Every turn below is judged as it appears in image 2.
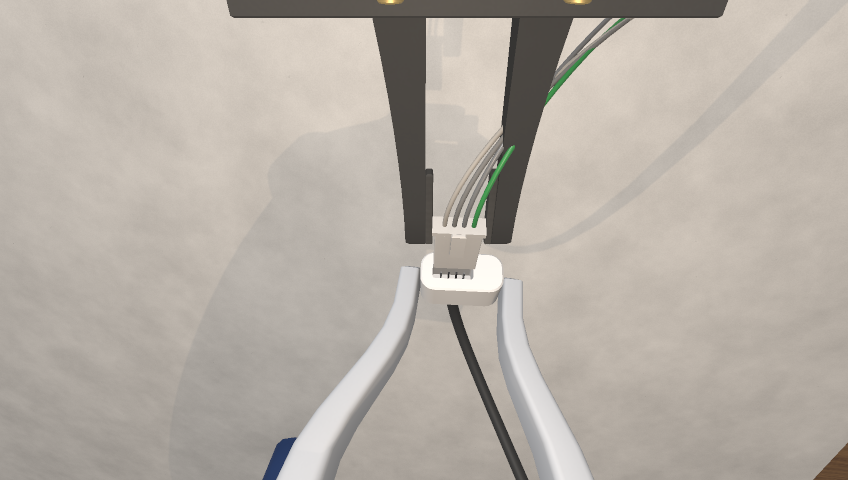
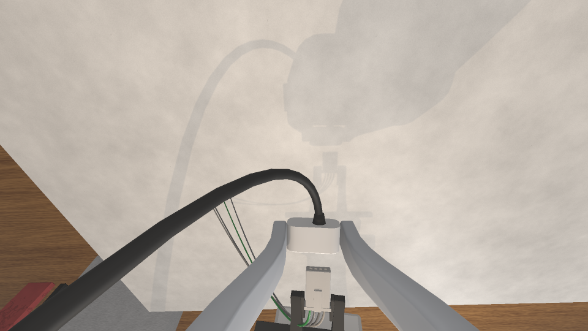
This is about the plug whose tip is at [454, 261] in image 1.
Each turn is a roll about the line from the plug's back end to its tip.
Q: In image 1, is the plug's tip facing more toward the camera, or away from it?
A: Away
